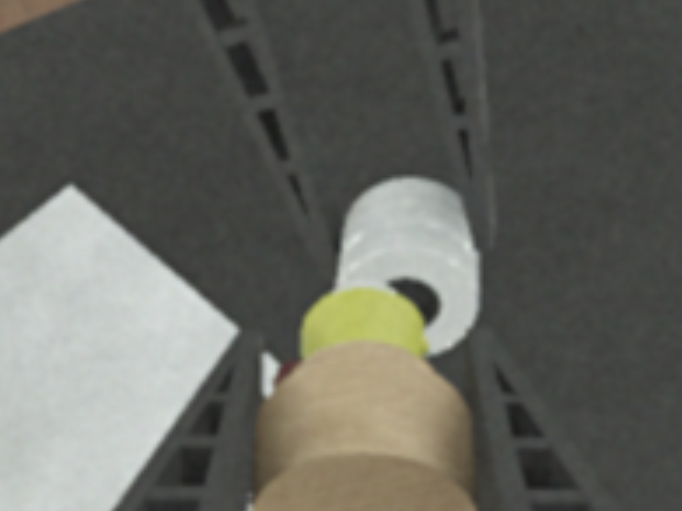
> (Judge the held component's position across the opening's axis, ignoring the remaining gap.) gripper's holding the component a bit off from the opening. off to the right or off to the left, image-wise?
to the left
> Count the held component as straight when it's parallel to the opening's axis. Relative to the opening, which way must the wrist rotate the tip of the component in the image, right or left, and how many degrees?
Right, 3.8 degrees
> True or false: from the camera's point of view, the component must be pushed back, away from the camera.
True
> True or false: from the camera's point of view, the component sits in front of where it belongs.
True
